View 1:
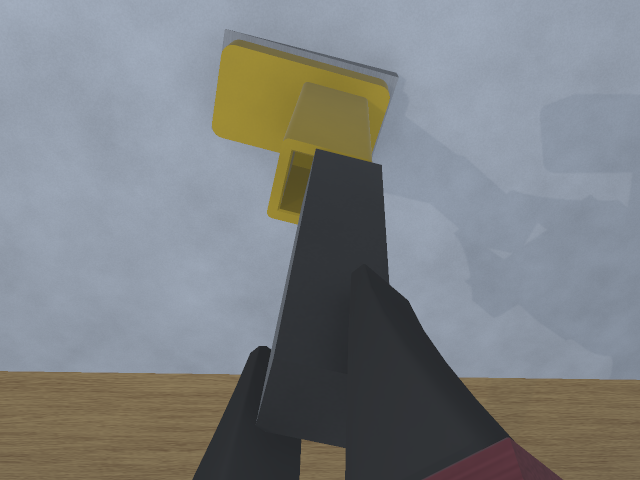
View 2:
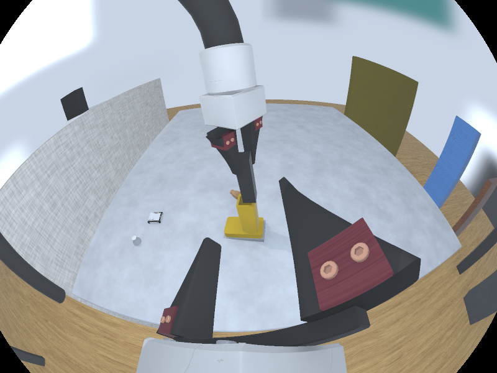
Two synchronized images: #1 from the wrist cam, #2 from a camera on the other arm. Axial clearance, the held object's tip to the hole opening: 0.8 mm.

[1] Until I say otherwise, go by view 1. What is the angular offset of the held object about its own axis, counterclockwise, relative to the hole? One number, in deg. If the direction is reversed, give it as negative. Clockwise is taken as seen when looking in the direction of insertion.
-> 1
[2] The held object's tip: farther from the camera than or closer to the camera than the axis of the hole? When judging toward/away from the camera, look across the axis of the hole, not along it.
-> Closer
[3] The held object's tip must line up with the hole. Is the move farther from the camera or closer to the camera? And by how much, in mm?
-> 2.9 mm farther
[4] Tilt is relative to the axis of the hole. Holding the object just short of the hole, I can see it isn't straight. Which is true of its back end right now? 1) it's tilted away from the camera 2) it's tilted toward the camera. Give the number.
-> 1
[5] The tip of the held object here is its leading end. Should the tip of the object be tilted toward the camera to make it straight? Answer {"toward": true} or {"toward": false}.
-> {"toward": false}
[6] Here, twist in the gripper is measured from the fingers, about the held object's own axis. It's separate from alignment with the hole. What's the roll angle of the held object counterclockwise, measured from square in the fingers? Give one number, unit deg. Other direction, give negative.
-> 30
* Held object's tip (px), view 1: (340, 185)
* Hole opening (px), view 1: (317, 190)
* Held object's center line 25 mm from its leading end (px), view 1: (336, 227)
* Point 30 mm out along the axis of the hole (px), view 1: (310, 236)
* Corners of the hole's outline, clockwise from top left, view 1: (293, 151), (358, 169), (340, 225), (279, 209)
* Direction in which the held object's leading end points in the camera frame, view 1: [0.08, -0.57, 0.82]
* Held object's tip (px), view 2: (250, 198)
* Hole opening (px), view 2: (245, 200)
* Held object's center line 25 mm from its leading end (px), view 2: (248, 187)
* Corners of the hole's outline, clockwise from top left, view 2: (240, 195), (253, 195), (251, 204), (238, 204)
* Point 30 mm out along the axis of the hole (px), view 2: (243, 186)
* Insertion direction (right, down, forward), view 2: [0.15, 0.75, 0.65]
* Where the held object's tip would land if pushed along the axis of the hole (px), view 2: (250, 198)
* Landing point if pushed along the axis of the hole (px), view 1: (340, 184)
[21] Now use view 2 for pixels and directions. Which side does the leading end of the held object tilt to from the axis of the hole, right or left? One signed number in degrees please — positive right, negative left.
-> 1
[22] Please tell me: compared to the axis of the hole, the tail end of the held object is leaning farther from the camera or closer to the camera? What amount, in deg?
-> 3° closer
